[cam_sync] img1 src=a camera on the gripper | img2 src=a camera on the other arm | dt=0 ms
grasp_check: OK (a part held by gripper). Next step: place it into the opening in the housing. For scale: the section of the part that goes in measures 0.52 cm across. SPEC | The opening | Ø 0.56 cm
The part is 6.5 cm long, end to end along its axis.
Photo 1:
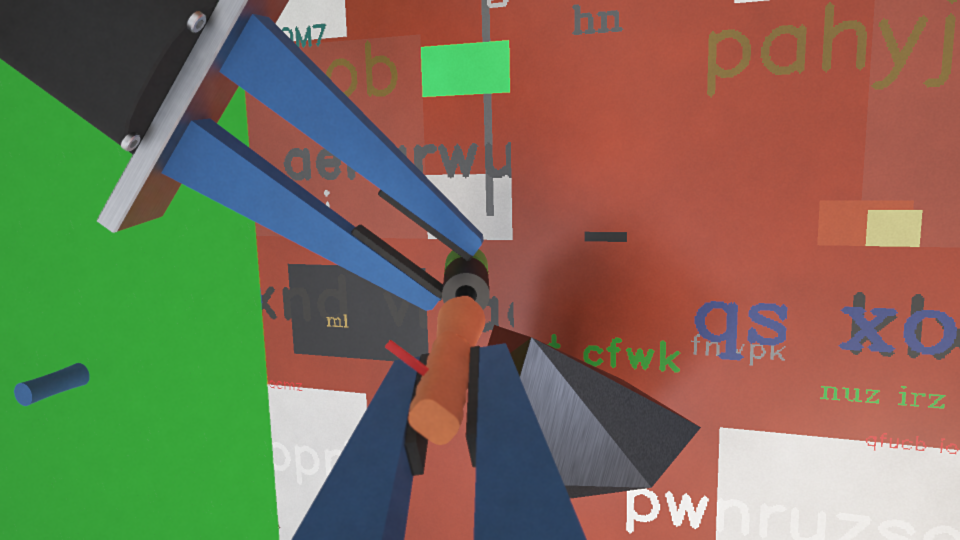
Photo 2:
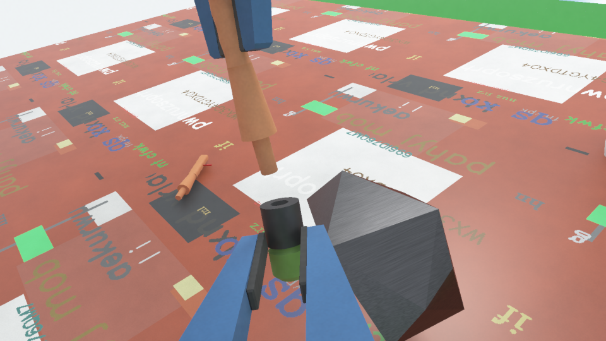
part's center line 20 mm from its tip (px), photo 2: (251, 107)
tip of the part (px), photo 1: (465, 306)
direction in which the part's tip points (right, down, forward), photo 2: [0.24, 0.92, 0.31]
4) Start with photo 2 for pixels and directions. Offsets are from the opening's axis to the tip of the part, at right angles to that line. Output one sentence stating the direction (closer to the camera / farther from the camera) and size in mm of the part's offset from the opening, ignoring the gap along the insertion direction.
The part is 1 mm closer to the camera.
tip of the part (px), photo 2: (269, 172)
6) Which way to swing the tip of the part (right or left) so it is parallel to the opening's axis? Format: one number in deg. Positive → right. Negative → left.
-5.1
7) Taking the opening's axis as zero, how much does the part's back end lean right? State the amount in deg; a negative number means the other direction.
-5.1
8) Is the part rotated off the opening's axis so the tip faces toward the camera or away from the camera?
away
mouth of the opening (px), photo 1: (465, 295)
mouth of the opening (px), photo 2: (279, 202)
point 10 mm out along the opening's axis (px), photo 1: (465, 311)
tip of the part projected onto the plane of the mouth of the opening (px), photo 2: (275, 204)
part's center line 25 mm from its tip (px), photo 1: (456, 338)
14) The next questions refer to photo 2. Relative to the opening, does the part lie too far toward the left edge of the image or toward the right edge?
It lies too far toward the left edge.
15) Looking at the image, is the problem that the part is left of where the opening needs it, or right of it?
It's left of it.
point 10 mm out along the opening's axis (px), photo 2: (273, 171)
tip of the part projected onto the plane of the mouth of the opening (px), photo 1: (465, 290)
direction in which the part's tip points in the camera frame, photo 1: [0.05, -0.22, 0.97]
